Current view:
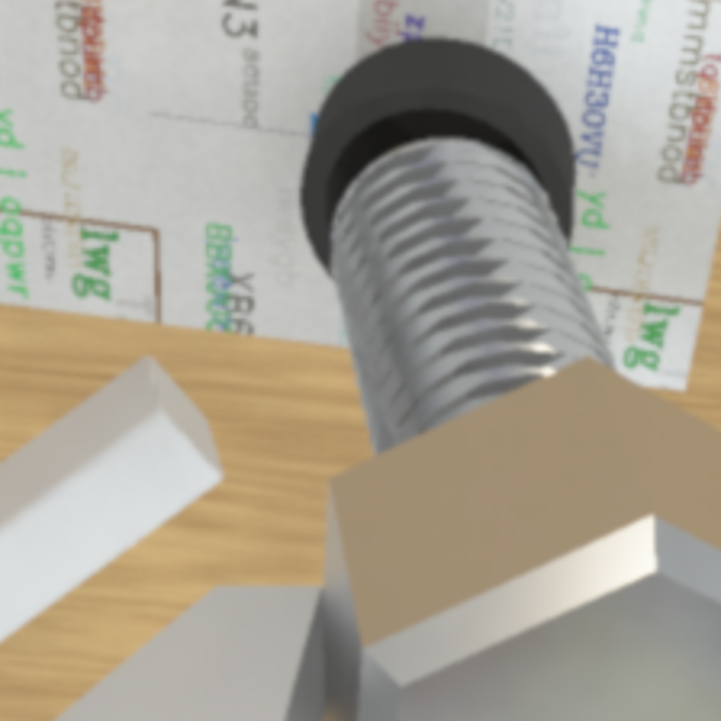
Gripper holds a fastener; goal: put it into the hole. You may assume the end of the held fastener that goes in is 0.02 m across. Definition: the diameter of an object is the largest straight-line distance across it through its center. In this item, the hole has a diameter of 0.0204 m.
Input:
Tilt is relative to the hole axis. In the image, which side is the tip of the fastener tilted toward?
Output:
Left
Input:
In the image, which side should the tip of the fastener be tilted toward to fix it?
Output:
Right
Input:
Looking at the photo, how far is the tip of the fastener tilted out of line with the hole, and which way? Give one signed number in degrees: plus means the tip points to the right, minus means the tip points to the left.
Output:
-13.0°
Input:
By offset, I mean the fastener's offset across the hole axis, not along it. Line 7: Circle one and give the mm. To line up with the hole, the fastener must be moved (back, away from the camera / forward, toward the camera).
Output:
Back, away from the camera, 2 mm
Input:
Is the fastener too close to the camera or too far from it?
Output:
Too close
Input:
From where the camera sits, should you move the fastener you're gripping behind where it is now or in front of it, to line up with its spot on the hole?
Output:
Behind
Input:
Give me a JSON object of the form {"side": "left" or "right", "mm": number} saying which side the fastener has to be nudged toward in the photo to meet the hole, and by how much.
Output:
{"side": "left", "mm": 1}
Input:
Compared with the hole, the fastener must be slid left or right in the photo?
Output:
Left
